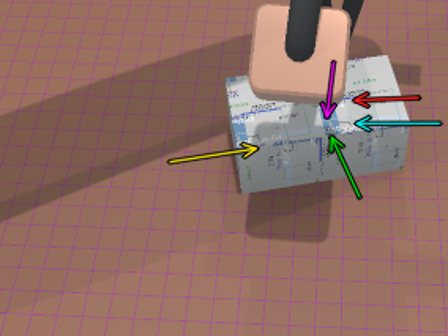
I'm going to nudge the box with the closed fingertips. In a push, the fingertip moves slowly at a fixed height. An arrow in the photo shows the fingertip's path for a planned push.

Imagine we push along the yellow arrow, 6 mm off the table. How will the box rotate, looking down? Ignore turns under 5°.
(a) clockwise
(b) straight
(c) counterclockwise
b
